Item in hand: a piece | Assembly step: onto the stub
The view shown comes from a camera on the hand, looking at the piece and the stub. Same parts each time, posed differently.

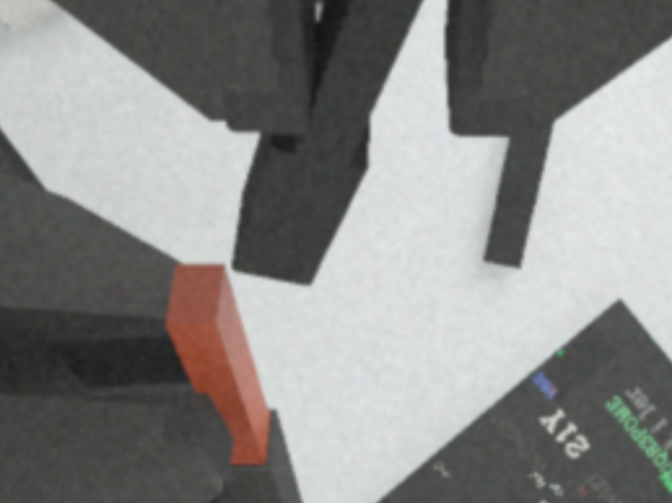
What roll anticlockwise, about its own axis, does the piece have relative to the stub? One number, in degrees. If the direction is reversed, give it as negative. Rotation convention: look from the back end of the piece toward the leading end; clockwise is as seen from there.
-1

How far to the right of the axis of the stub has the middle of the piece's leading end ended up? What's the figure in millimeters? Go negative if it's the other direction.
12

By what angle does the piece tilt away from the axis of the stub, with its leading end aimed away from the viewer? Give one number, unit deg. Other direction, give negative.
8
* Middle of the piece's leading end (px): (276, 237)

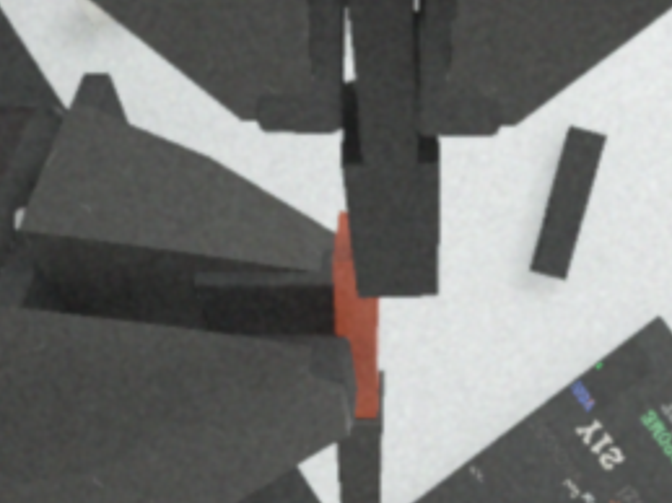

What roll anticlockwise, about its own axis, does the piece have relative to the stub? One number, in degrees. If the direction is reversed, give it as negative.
2

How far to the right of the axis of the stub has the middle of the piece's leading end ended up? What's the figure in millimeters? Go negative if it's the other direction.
6

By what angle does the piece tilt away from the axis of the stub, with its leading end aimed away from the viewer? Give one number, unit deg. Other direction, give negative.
1
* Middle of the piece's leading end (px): (398, 257)
